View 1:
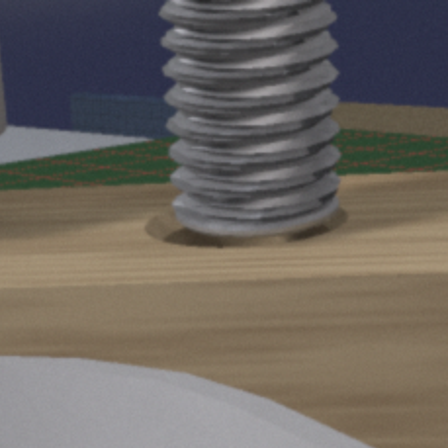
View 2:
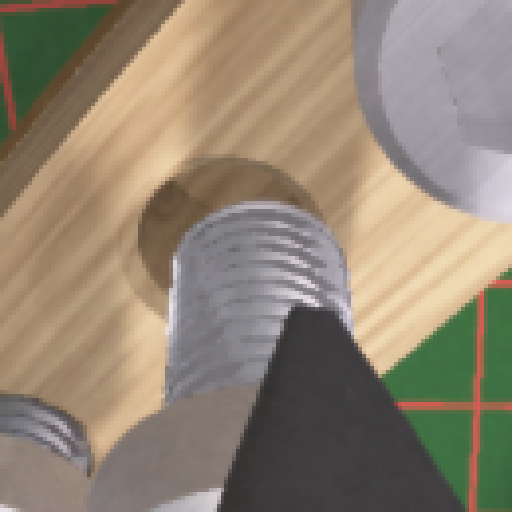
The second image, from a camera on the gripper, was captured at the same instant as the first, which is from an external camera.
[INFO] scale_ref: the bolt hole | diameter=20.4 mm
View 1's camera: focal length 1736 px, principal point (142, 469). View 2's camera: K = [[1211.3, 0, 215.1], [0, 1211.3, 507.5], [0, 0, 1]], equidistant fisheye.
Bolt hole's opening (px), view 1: (245, 221)
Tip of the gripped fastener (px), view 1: (257, 213)
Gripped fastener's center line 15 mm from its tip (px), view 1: (250, 86)
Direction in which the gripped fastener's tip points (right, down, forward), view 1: [0.08, 0.90, 0.43]
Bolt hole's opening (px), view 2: (223, 250)
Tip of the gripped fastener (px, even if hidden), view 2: (260, 270)
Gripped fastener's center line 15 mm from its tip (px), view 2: (261, 349)
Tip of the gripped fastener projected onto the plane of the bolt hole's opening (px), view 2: (261, 261)
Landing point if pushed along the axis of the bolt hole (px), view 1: (257, 229)
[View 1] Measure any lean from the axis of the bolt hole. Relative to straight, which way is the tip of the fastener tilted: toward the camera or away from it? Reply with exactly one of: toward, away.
away
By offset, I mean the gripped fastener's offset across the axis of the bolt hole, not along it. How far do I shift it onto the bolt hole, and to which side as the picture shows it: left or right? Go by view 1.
1.4 mm to the left
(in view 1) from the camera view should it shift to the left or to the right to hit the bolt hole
to the left
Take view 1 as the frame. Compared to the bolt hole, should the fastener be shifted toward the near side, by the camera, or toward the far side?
Toward the far side, 4.3 mm.
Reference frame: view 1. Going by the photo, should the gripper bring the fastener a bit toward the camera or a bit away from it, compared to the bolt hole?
A bit away from the camera, 4.3 mm.
